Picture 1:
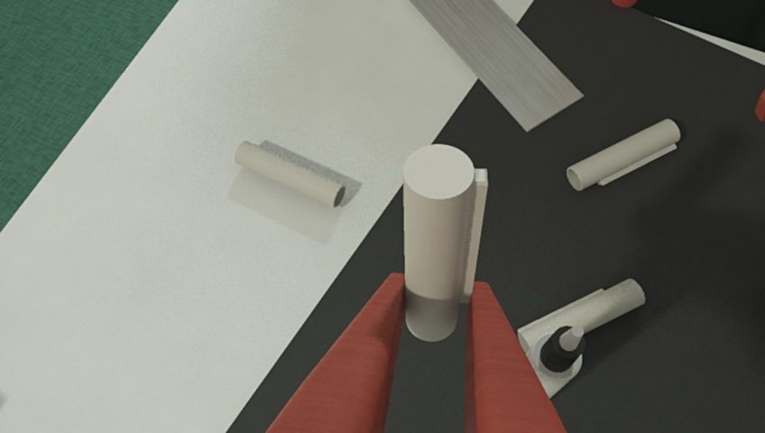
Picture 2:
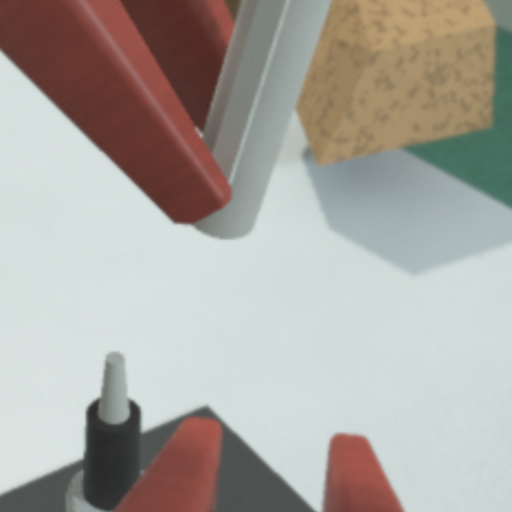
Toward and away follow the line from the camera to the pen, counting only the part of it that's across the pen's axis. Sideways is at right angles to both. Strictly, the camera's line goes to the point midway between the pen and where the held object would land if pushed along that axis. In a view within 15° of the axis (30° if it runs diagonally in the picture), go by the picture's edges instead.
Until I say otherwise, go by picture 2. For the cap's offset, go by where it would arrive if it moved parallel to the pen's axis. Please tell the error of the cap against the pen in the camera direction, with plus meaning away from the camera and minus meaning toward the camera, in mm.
+30.6 mm

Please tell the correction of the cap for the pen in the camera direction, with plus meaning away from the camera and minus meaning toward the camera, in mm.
-30.6 mm

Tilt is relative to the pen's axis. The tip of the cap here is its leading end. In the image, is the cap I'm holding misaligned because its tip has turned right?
No

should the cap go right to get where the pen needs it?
no

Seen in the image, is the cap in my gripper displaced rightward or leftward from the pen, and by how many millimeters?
Rightward, 14.1 mm

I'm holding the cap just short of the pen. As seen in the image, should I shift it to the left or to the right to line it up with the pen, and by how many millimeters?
To the left, 14.1 mm

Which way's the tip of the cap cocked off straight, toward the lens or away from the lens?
Away

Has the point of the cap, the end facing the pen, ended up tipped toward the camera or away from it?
Away from it

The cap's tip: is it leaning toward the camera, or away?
away
